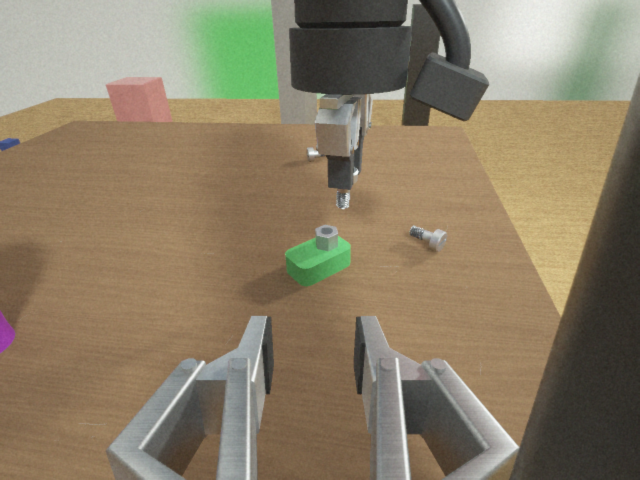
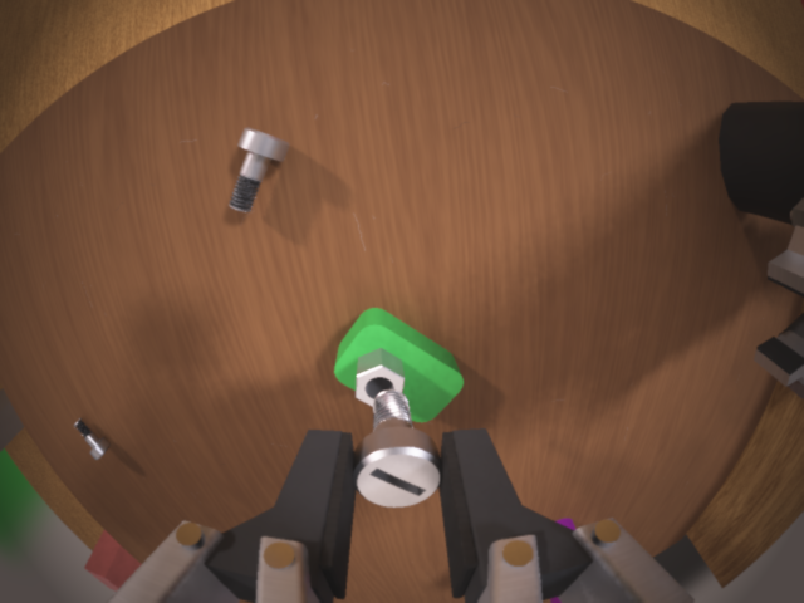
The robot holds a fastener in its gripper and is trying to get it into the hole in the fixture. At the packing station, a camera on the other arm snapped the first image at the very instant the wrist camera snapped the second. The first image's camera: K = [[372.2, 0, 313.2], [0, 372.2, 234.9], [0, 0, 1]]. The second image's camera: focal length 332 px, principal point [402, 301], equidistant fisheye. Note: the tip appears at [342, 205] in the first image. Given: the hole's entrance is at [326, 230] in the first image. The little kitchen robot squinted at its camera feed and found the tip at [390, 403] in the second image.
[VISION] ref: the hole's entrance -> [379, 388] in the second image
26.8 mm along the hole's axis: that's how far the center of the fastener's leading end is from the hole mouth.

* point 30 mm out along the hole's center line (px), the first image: [325, 198]
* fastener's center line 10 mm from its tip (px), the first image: [343, 194]
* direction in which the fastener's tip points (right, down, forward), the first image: [-0.02, 0.82, 0.57]
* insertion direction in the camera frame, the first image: [0.04, 0.83, 0.55]
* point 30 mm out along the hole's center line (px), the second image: [381, 446]
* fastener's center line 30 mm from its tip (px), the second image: [398, 482]
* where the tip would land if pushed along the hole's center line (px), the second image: [387, 356]
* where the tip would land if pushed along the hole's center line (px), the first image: [342, 235]
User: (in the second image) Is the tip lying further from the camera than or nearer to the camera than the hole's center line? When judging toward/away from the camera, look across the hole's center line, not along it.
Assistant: nearer
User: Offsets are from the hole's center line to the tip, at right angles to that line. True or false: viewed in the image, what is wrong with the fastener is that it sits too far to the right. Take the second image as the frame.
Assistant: True
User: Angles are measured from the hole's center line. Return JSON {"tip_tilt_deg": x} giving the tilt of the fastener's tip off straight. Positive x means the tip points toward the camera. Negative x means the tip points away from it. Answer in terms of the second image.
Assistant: {"tip_tilt_deg": -3}
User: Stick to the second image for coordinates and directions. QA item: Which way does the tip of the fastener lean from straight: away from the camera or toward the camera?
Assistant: The tip leans 3° away from the camera.
